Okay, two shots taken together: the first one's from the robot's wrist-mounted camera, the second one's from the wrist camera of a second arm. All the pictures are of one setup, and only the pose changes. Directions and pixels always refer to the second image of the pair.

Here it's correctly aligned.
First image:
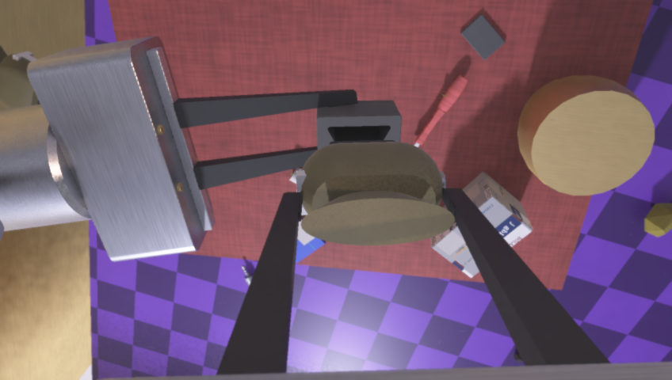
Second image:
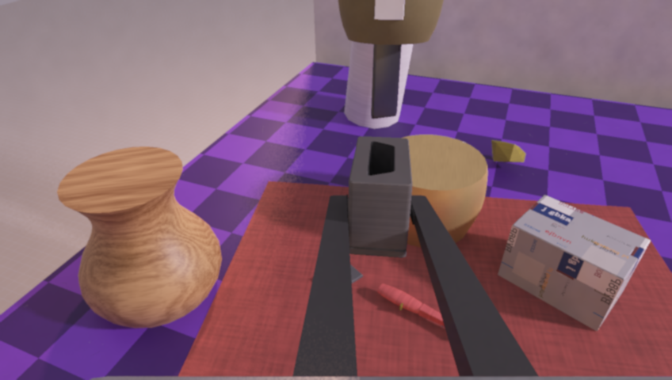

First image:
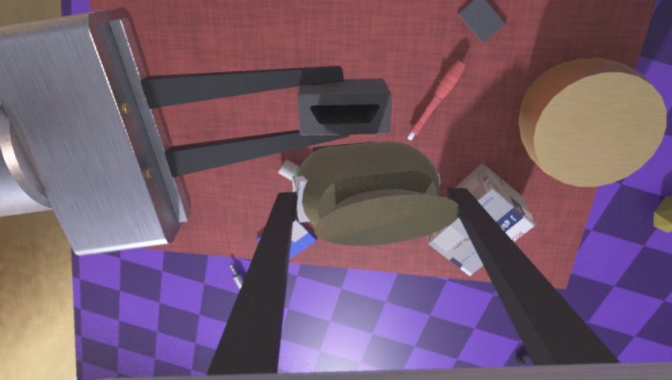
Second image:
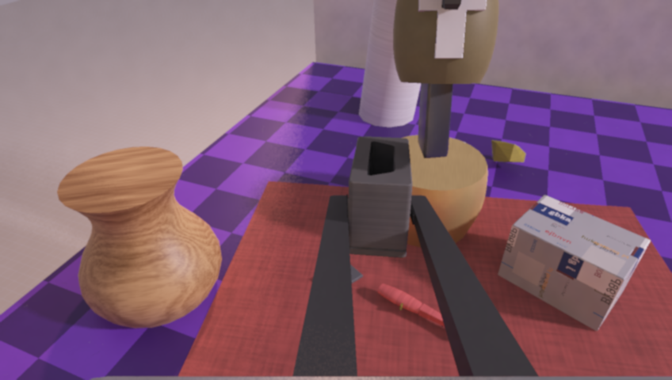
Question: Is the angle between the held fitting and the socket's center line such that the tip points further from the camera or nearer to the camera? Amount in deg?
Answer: 11° nearer
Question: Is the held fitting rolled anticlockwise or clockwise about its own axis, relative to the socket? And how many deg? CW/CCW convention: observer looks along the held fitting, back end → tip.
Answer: 0°
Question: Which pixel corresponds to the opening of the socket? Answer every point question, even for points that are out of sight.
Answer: [381, 157]

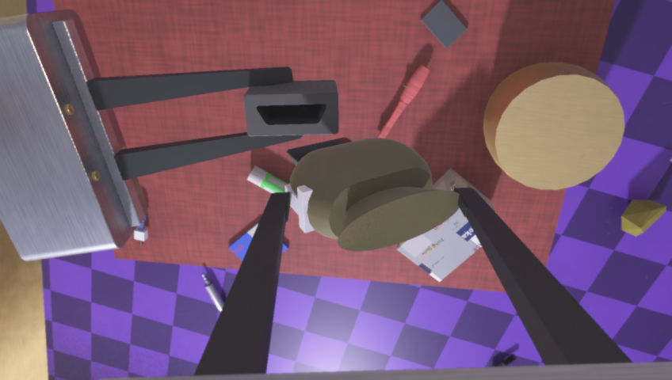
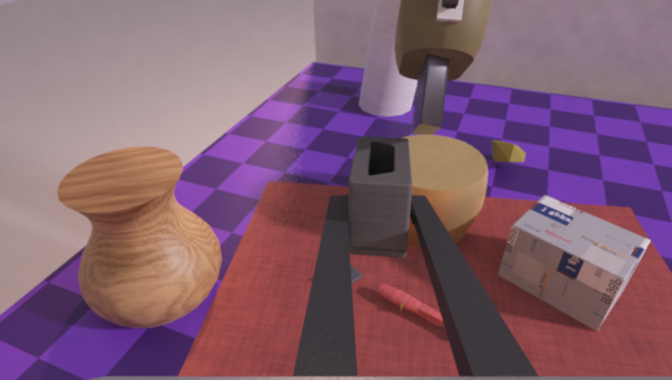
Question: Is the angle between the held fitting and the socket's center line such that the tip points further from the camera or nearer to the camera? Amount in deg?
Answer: 26° nearer
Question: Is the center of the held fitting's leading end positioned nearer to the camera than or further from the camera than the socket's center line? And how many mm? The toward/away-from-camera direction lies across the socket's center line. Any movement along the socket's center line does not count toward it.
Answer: 12.0 mm further
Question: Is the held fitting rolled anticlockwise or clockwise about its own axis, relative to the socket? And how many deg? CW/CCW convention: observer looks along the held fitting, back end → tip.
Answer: 1° anticlockwise
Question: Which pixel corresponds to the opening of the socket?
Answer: [381, 157]
